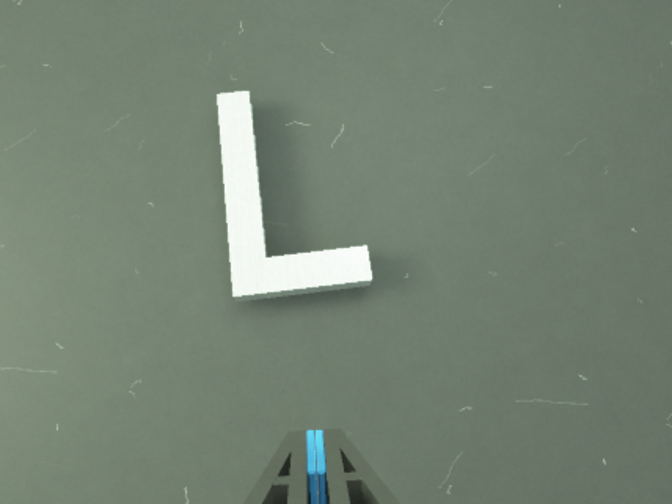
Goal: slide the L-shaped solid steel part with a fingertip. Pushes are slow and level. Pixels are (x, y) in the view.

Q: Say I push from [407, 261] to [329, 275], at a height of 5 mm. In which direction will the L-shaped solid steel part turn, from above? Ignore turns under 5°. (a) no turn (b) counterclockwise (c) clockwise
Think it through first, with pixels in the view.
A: In the view, it goes mostly left.
The center of mass is at [265, 216].
The push's line passes below the center of mass.
Pushing left, below the center of mass, turns it clockwise.
Answer: c
